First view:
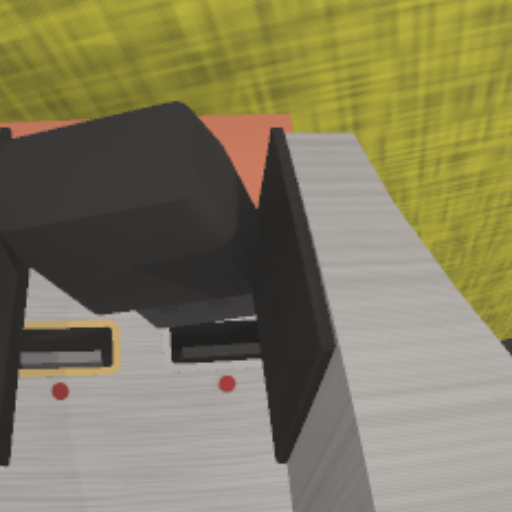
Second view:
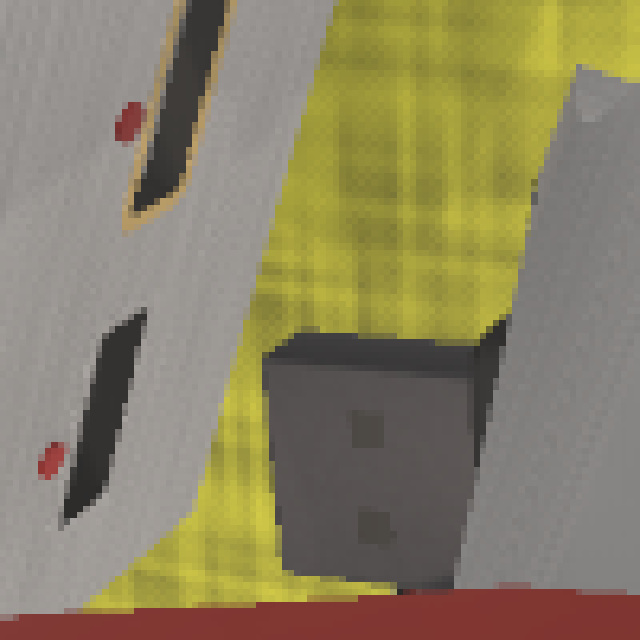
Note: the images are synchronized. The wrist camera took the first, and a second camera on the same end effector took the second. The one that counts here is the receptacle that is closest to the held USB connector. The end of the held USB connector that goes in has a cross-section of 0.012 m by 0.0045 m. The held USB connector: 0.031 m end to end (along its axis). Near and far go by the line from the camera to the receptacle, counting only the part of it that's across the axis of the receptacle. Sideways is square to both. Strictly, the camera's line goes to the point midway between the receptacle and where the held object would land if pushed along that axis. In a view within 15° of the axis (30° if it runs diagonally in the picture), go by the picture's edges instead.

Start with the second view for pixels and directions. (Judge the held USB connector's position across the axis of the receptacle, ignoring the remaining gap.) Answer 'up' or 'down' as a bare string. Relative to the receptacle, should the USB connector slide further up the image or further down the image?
down

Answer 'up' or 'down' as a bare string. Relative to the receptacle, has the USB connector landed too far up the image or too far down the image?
up

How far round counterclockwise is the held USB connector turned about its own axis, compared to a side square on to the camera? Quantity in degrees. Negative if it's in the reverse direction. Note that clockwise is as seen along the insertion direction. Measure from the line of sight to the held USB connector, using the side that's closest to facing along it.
24

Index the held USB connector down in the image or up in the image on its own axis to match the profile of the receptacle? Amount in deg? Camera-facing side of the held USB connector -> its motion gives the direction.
2 degrees down

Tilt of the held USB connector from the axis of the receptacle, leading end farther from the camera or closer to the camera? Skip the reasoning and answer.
farther

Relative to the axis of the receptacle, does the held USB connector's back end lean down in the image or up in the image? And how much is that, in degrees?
18 degrees up

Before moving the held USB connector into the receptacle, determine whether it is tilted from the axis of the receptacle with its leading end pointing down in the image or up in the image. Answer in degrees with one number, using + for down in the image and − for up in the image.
18
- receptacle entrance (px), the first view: (222,341)
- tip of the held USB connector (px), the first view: (209,302)
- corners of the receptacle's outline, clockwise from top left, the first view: (169,324), (271,318), (276,357), (171,364)
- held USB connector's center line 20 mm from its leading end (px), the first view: (143,228)
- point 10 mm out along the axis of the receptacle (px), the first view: (234,314)
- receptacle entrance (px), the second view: (102,418)
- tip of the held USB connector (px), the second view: (288,451)
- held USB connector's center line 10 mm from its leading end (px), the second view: (468,470)
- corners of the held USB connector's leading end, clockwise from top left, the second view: (258,355), (297,327), (316,539), (279,574)
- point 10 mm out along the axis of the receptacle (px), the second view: (264,503)
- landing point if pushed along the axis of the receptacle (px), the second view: (126,368)
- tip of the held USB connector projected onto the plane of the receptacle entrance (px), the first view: (200,330)

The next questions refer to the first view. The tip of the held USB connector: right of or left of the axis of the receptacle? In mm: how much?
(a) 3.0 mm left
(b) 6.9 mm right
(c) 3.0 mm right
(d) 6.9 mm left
a

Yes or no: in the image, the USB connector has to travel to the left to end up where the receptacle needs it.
No

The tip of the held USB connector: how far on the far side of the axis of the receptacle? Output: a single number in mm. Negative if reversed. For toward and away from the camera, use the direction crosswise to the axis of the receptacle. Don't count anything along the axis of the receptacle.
0.3

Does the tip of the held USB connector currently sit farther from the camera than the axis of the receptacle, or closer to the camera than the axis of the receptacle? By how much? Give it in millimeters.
0.3 mm farther
